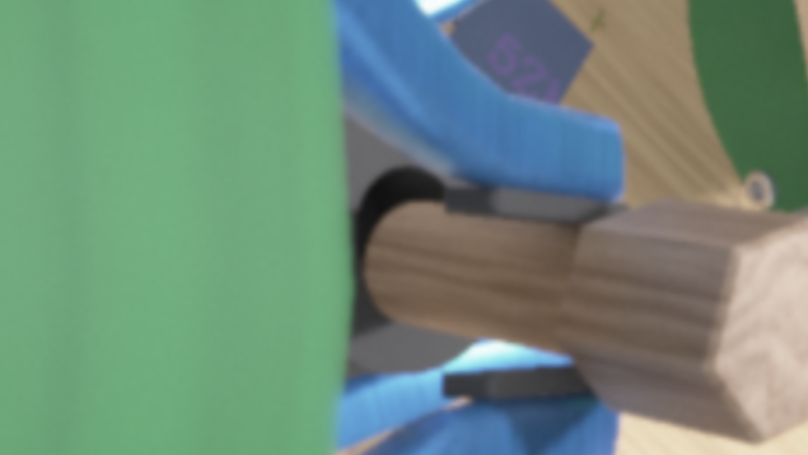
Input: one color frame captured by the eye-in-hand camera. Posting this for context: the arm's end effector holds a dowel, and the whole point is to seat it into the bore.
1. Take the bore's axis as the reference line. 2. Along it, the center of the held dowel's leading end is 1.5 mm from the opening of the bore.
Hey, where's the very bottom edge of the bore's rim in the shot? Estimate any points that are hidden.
(410, 297)
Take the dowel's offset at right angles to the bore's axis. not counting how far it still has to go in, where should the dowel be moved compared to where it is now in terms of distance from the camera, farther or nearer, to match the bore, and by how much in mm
farther, 1.5 mm
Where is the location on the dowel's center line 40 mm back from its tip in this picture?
(768, 327)
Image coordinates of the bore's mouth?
(409, 231)
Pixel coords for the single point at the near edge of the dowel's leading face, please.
(369, 261)
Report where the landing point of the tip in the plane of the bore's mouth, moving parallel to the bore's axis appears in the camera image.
(395, 261)
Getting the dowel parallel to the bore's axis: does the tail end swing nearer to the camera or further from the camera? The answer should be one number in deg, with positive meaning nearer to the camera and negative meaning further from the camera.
-2
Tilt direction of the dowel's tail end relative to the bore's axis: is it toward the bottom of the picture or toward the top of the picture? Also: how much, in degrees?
down, 6 deg
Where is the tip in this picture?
(407, 261)
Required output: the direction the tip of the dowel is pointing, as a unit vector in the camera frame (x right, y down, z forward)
[-0.76, -0.12, 0.64]
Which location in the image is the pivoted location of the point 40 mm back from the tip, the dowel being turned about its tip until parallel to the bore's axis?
(785, 261)
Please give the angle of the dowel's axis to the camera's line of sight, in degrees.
36 deg
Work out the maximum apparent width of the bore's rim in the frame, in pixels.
133 px
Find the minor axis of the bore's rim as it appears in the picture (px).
107 px
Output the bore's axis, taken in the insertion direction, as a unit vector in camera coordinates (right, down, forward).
[-0.79, -0.01, 0.61]
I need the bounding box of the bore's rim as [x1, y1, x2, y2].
[354, 165, 461, 297]
